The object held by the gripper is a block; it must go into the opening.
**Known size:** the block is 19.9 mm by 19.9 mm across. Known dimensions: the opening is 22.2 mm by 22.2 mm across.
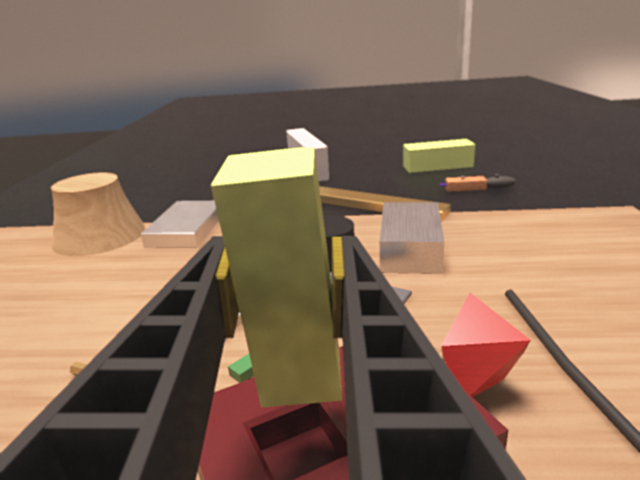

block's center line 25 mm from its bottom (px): [289, 296]
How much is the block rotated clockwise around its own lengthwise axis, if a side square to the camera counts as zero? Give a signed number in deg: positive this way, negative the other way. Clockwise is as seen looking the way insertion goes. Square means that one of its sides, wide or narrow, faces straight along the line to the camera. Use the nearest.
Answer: 9
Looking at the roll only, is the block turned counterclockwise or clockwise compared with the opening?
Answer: clockwise
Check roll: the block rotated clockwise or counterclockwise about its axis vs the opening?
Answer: clockwise
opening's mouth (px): [299, 435]
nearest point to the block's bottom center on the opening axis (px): [293, 378]
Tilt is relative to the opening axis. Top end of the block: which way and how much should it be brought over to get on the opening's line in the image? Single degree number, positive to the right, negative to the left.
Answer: 3°
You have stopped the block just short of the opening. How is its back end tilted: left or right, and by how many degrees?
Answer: Left, 3°
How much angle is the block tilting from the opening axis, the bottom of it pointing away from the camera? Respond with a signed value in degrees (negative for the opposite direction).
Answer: 1
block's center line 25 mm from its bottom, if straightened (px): [294, 294]
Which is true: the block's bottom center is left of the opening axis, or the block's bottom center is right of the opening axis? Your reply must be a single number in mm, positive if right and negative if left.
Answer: 2.5
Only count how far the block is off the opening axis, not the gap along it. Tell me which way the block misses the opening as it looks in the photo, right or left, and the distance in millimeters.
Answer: Right, 2.5 millimeters
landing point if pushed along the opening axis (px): [308, 433]
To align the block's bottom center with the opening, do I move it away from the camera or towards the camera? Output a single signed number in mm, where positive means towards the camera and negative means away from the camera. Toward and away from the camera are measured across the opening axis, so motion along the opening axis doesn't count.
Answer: 0.4
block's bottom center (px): [302, 376]
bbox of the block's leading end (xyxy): [261, 348, 342, 407]
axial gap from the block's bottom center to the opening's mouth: 20.1 mm
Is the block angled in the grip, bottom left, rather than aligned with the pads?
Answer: no
